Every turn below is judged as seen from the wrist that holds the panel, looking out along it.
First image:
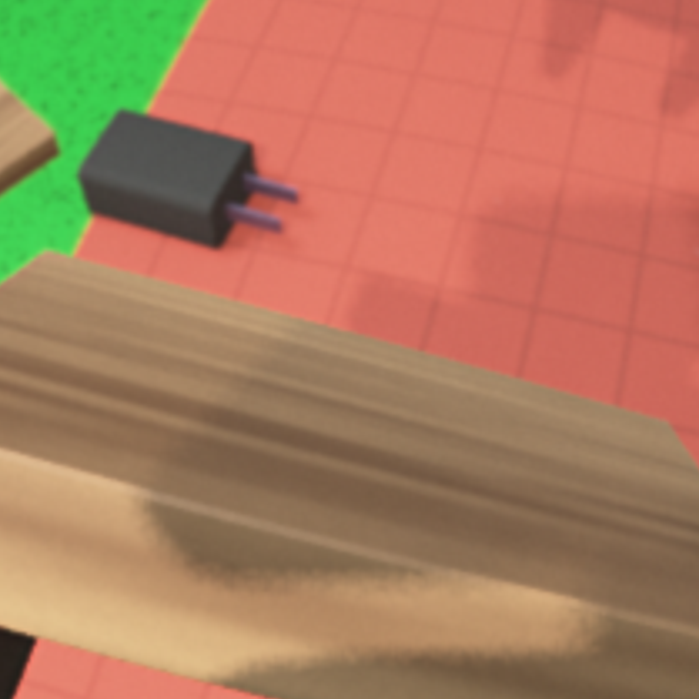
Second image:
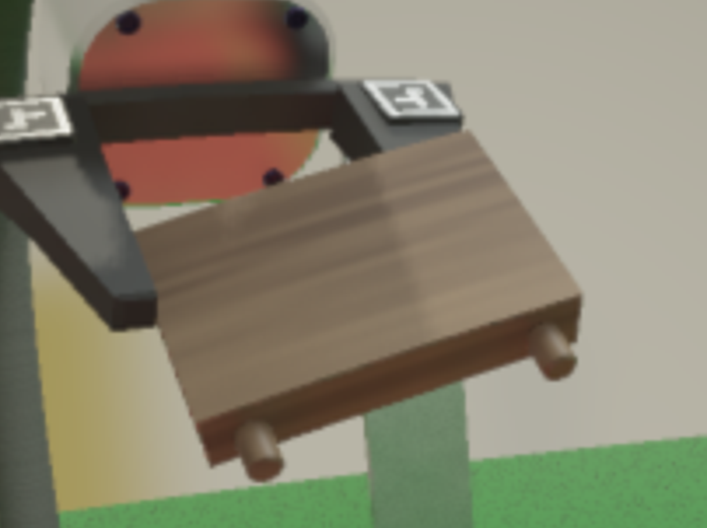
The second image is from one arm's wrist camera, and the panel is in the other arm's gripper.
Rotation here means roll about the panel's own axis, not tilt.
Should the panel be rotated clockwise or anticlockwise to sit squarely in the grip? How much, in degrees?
anticlockwise, 16.2 degrees
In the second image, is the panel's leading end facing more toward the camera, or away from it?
toward
